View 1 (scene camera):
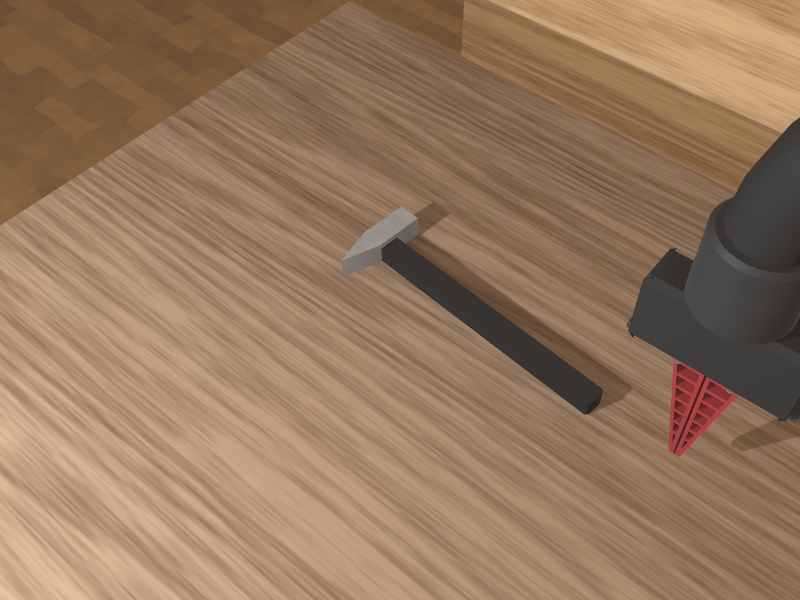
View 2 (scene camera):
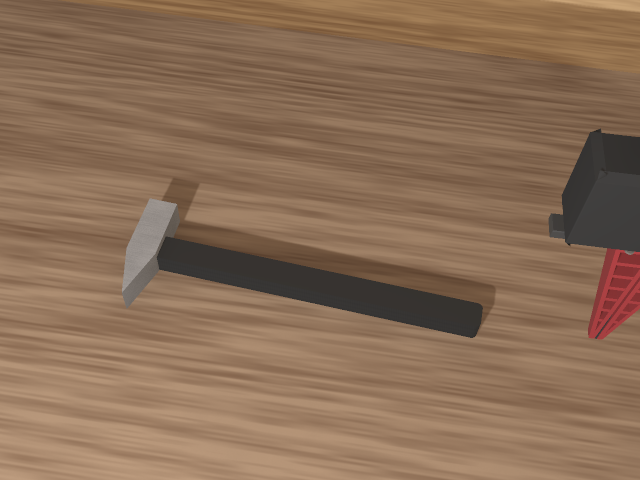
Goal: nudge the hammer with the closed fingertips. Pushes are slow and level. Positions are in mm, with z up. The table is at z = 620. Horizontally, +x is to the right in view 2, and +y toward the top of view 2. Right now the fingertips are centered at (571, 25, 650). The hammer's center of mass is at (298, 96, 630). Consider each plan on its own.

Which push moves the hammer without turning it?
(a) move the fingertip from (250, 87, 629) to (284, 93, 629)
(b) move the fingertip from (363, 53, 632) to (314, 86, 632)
(a)

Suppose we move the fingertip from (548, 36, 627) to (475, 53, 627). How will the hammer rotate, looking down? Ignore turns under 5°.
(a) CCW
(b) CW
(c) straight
c

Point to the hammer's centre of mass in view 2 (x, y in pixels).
(175, 251)
